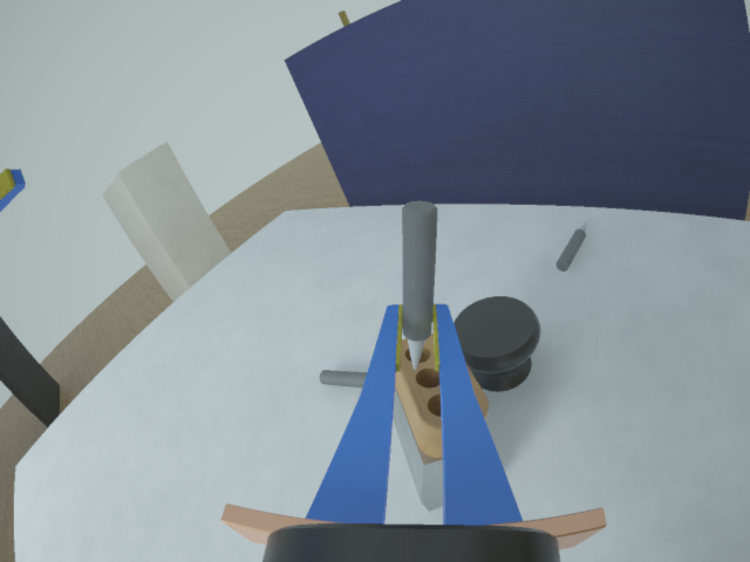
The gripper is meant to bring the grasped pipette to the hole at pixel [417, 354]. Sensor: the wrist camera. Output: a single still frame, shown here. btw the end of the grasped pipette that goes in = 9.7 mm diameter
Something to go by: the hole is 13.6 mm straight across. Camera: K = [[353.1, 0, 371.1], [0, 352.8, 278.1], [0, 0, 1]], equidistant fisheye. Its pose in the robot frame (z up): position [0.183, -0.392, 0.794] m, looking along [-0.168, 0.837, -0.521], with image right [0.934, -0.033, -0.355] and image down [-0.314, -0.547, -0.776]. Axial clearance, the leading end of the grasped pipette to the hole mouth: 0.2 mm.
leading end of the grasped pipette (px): (415, 368)
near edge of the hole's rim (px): (417, 363)
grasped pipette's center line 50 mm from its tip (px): (418, 284)
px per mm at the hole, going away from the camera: 1.3
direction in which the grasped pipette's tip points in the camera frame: [0.05, 0.85, 0.53]
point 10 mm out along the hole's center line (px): (418, 339)
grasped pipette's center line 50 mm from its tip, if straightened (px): (414, 282)
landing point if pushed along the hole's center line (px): (415, 368)
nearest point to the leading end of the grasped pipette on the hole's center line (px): (417, 353)
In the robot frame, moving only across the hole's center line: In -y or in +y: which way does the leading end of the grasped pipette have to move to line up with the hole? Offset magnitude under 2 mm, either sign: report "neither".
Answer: +y
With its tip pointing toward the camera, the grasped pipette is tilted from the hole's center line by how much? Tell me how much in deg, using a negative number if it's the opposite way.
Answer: -1
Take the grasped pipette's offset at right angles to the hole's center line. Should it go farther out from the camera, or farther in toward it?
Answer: Farther out from the camera, 10.9 mm.
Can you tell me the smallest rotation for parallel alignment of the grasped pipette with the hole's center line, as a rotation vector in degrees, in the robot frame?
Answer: [-2, -2, 1]
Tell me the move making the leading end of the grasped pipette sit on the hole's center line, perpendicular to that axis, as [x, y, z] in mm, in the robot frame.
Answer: [2.4, 10.6, -1.3]
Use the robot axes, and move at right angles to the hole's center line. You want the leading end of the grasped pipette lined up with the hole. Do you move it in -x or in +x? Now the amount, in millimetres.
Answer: +x, 2.4 mm
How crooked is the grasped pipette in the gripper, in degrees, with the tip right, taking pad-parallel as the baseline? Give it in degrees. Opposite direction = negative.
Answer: -2
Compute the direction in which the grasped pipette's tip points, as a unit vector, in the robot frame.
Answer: [-0.31, -0.02, -0.95]
